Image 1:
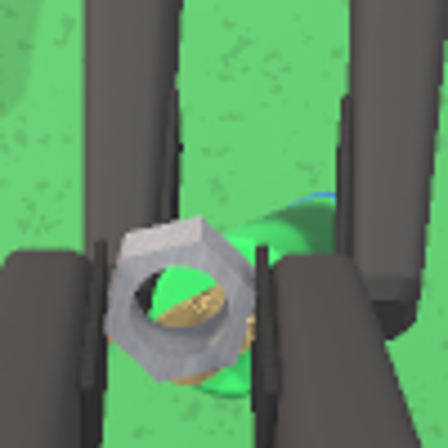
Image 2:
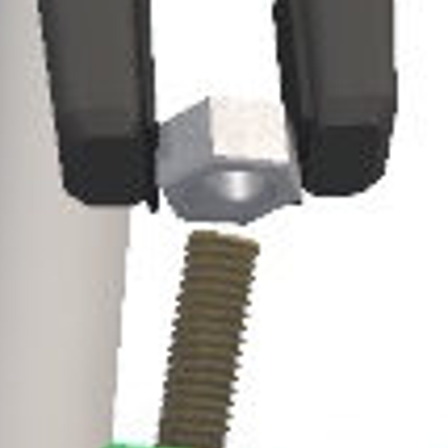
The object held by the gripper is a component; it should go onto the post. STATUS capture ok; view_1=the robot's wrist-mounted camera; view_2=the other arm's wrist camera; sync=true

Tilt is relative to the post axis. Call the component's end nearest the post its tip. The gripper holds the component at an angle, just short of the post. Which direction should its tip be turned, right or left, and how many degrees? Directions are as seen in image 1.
Right, 11.6 degrees
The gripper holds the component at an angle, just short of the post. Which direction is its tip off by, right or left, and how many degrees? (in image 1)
Left, 11.6 degrees
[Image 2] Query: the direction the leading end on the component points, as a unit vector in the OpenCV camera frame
[0.05, 0.94, -0.33]
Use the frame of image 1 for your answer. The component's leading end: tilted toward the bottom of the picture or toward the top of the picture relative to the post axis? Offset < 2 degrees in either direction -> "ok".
up
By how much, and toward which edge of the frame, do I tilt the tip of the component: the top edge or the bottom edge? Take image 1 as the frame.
16.5° toward the bottom edge
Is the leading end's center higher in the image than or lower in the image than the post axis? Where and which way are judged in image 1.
higher
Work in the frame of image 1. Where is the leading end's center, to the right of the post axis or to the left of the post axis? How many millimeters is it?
right, 0.2 mm
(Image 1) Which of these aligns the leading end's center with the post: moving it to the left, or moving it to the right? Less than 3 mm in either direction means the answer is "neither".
neither
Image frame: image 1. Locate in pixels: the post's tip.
(184, 346)
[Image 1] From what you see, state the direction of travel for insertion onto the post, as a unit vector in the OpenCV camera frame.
[0.22, -0.05, 0.97]
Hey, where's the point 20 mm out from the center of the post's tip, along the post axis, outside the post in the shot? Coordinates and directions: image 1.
(115, 390)
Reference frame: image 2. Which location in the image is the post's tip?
(224, 239)
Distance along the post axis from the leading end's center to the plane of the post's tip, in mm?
2.4 mm
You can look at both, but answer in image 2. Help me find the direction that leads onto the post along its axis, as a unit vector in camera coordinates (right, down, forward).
[-0.16, 0.99, -0.05]
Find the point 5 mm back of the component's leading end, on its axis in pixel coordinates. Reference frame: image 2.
(226, 134)
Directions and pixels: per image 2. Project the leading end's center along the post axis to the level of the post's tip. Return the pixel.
(225, 226)
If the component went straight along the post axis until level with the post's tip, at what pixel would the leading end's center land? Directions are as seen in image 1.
(187, 280)
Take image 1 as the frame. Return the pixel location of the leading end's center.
(180, 283)
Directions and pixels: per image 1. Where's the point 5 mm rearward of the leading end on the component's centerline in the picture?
(179, 311)
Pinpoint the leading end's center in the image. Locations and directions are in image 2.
(231, 194)
